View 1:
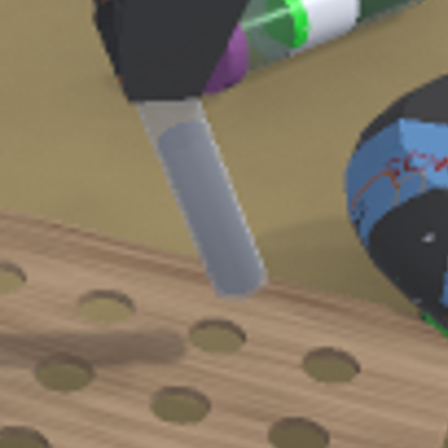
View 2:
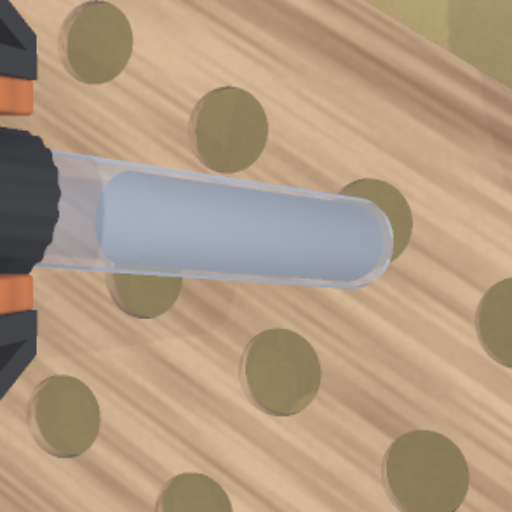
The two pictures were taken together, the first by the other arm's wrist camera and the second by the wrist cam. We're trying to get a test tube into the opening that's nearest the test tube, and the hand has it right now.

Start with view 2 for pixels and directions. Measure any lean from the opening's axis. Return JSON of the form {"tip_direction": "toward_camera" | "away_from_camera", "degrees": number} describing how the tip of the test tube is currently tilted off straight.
{"tip_direction": "toward_camera", "degrees": 23}

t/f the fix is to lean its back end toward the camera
true

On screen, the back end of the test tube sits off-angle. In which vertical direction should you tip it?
Down

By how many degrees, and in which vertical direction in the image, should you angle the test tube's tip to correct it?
8° up

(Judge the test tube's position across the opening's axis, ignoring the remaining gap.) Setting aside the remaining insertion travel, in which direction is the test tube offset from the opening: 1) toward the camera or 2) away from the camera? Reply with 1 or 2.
1

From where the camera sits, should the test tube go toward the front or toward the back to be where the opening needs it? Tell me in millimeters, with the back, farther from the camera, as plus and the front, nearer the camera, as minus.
+2 mm

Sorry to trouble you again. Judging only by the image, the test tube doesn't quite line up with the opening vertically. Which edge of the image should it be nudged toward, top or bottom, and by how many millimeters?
Top, 2 mm

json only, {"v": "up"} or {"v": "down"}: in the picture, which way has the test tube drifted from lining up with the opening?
{"v": "down"}

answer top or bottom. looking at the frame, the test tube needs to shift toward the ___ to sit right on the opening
top
